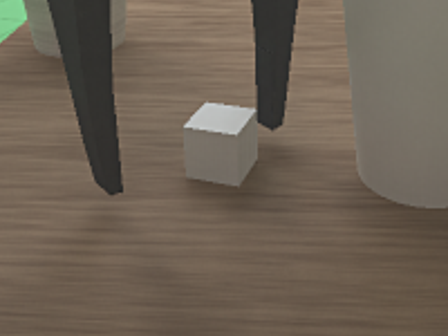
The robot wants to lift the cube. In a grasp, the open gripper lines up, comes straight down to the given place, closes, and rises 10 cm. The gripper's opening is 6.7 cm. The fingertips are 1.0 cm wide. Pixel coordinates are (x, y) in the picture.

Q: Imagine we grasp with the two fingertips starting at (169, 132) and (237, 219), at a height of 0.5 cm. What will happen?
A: It slips out as the fingers close.
